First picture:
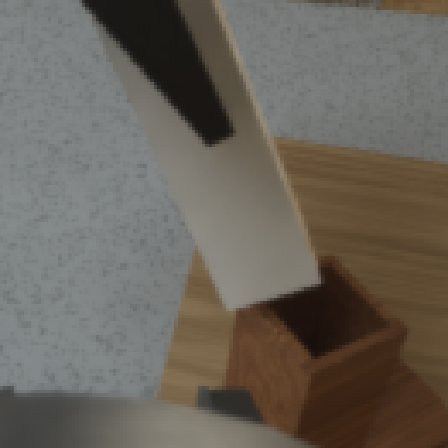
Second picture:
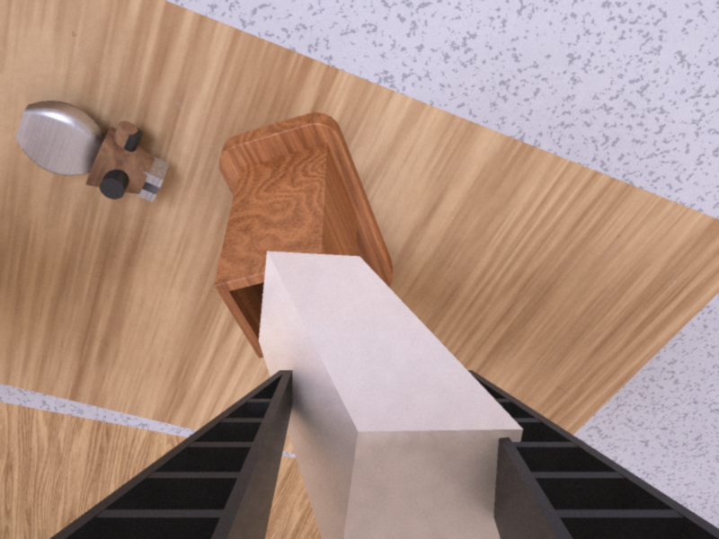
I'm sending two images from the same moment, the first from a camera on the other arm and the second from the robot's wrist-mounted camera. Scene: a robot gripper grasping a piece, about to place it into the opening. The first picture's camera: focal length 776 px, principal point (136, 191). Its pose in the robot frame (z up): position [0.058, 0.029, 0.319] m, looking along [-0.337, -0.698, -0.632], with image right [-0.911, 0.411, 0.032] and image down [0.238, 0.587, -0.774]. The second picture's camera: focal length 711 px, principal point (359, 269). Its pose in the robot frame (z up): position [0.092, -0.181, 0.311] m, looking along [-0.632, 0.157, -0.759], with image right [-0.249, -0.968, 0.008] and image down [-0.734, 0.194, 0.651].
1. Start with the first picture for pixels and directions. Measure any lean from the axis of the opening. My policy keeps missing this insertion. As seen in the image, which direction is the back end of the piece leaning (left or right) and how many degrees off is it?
Left, 27 degrees
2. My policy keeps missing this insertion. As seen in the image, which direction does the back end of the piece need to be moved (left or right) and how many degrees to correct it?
Right, 27 degrees
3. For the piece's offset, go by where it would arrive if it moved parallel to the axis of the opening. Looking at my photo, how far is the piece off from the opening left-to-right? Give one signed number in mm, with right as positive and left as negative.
-20.9 mm
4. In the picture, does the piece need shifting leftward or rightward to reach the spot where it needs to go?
It needs shifting rightward.
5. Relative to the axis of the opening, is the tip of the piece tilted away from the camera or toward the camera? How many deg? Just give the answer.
toward, 2°
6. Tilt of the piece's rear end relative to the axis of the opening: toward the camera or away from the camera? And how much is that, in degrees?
away, 2°
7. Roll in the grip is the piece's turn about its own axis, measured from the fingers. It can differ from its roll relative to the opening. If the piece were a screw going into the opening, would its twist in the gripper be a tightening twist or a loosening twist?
It would be a tightening twist of 7 degrees.
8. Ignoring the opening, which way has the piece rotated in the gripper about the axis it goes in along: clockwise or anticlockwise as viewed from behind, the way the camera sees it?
clockwise
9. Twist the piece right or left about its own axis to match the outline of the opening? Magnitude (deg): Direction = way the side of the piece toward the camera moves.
right, 28°
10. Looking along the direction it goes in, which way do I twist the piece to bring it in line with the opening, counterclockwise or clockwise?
Twist it 28° counterclockwise.
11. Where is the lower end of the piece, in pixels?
(268, 269)
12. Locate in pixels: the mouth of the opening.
(322, 308)
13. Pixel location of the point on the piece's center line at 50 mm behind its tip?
(218, 149)
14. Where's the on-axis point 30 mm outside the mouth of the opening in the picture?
(339, 246)
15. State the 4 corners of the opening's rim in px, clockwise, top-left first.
(256, 292), (329, 263), (391, 325), (314, 359)
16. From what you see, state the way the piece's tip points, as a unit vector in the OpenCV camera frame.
[0.40, 0.81, 0.44]
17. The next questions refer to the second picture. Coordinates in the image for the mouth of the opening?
(288, 311)
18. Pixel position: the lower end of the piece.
(309, 298)
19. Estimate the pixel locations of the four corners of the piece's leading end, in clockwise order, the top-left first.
(267, 251), (359, 256), (348, 342), (258, 340)
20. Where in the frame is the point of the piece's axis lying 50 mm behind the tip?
(342, 355)
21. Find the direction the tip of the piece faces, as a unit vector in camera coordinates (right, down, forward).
[-0.25, -0.28, 0.93]
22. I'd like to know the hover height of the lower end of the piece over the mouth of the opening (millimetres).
12.7 mm
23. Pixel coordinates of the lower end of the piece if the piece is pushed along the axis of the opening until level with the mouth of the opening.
(310, 274)
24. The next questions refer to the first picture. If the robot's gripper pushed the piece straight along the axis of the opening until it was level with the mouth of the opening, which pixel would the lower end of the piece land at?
(263, 294)
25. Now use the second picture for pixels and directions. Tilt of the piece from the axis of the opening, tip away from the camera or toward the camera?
away
